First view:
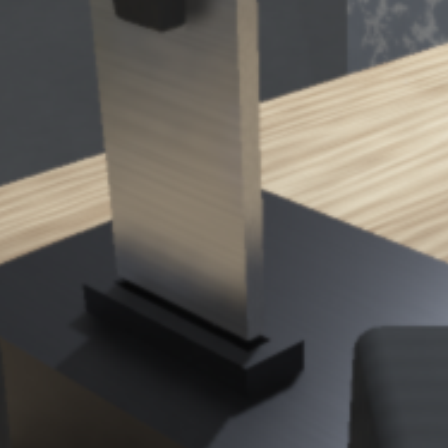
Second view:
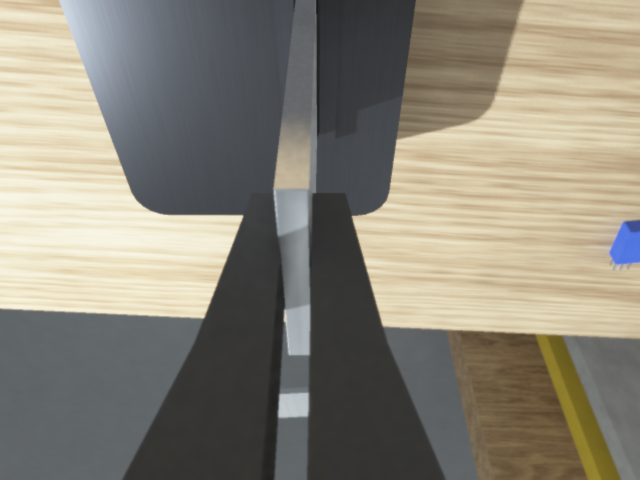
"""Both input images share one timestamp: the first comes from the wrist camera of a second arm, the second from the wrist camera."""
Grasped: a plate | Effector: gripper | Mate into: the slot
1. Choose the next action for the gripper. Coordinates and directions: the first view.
It's lined up and straight, so guide it straight in.
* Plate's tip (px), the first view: (188, 303)
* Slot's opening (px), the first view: (188, 310)
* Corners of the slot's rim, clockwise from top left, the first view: (115, 282), (134, 274), (268, 340), (248, 350)
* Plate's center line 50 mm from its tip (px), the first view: (171, 49)
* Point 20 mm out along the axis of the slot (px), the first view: (182, 216)
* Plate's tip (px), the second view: (308, 73)
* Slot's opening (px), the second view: (308, 70)
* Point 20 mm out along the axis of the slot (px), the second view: (306, 111)
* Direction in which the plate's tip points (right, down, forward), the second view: [0.01, -0.72, 0.69]
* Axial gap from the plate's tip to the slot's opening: 1.5 mm
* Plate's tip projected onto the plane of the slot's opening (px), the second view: (308, 70)
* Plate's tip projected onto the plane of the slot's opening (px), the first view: (188, 310)
